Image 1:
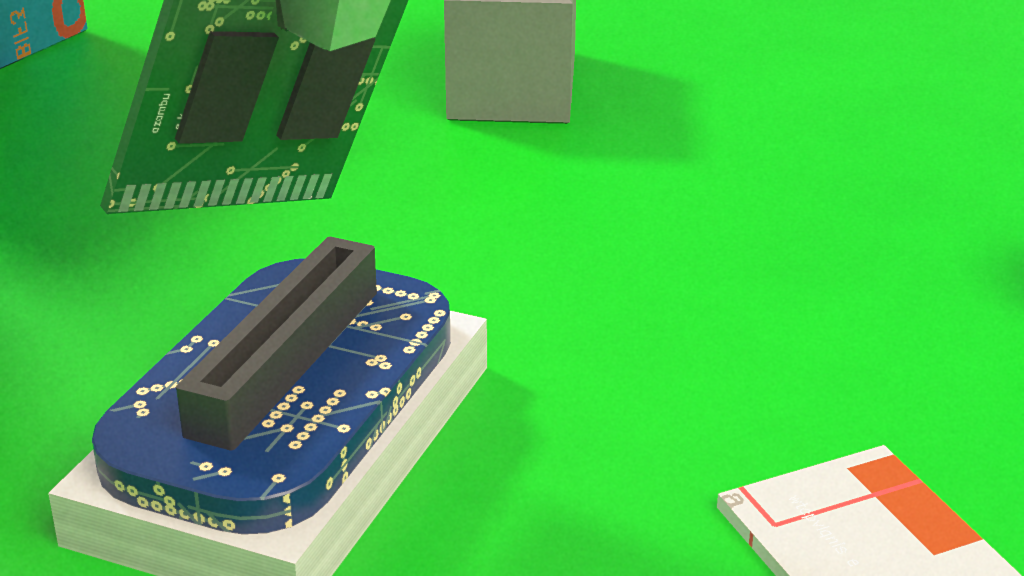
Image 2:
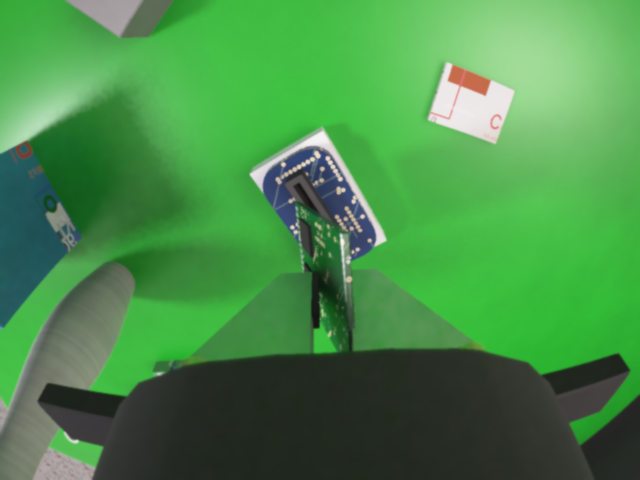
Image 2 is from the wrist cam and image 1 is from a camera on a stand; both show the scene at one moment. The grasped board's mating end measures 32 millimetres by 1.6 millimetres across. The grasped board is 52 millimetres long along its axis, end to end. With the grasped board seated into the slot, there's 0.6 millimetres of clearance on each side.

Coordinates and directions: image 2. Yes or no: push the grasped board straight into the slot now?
No. Tilt the grasped board's tail end 12 deg left and 18 deg farther from the camera, pivoting on its leading end. Twist it 27 deg counterclockwise, as seen from its tail end. Shift the grasped board 6 mm right and 4 mm closer to the camera. Then push it straight in.
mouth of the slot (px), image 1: (282, 312)
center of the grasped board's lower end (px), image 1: (221, 203)
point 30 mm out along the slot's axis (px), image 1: (262, 85)
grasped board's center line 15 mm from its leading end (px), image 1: (259, 95)
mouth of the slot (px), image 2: (320, 220)
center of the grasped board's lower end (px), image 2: (302, 248)
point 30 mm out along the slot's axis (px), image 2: (321, 268)
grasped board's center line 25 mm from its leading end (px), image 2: (319, 271)
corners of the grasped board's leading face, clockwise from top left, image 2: (294, 201), (299, 201), (309, 292), (305, 293)
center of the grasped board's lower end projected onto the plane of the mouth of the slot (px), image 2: (303, 229)
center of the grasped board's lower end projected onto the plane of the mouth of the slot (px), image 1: (231, 299)
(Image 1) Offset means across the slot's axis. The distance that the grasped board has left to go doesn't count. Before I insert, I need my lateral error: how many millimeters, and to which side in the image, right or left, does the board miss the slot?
6 mm, left
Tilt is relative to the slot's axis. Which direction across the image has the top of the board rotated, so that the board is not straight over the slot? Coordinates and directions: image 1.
Right
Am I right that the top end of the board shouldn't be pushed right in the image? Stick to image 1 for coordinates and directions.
Yes
